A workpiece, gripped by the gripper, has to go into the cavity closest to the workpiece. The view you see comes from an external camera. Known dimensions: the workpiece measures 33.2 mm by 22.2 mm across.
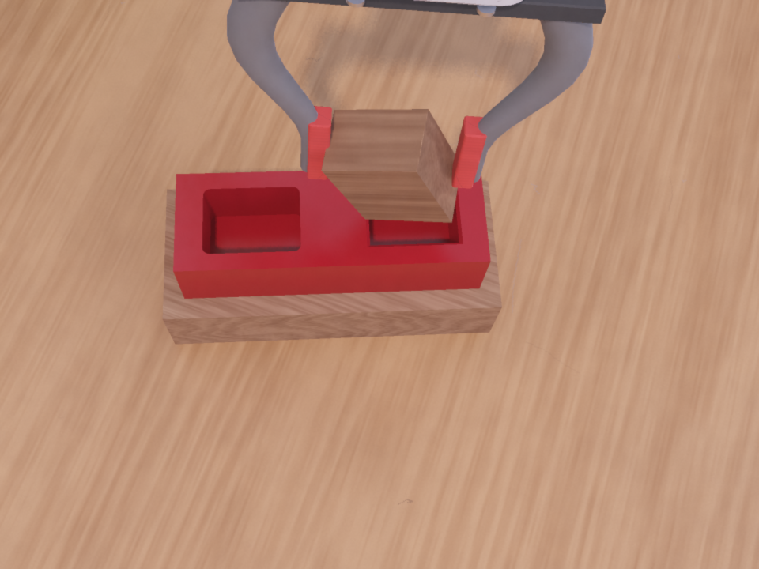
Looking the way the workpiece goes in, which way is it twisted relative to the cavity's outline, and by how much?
Clockwise, 14°
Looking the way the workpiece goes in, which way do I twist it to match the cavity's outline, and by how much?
Counterclockwise, 14°
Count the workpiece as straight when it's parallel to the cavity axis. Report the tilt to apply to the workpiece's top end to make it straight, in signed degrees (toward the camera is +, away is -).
-5°
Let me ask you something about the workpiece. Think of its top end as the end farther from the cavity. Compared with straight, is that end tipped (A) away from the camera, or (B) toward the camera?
B
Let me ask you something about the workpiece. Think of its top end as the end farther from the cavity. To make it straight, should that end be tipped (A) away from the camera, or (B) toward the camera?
A
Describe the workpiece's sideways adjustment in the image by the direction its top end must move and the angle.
Right, 22°
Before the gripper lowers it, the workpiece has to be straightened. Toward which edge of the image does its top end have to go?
Right
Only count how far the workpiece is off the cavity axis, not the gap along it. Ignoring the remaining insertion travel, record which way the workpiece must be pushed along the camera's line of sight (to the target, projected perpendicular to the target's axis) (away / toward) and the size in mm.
Away, 3 mm
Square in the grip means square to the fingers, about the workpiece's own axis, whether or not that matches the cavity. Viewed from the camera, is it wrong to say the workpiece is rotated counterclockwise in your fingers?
Yes
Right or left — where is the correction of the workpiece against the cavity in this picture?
Right
